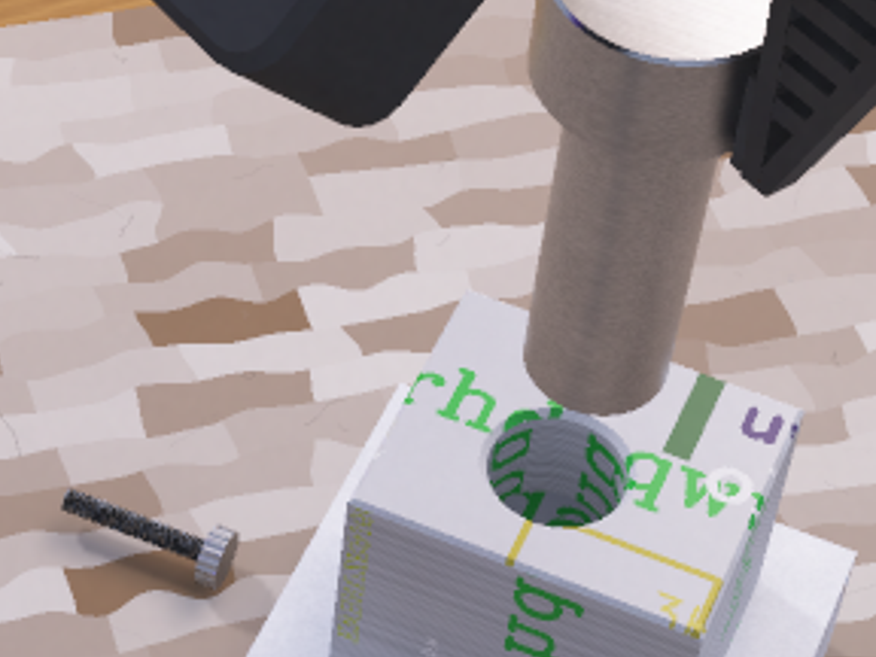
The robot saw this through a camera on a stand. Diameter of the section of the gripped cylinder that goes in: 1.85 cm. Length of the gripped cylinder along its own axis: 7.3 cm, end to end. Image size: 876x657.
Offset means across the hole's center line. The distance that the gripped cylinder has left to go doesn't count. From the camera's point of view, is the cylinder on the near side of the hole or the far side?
The near side.

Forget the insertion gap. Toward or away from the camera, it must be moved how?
Away from the camera

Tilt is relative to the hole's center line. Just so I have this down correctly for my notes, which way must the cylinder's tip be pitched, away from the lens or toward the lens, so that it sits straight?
Toward

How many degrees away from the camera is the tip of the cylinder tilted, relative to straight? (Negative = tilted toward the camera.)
3°

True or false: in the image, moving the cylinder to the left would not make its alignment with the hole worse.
True
